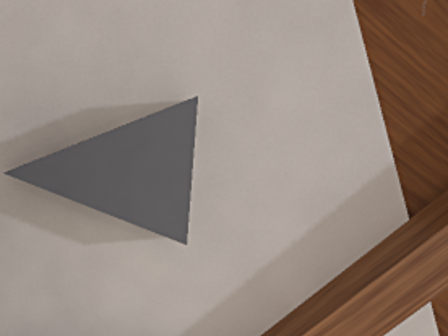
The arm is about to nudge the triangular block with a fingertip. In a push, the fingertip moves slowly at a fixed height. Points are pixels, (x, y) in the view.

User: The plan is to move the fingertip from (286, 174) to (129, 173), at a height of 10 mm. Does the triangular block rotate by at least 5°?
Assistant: No.
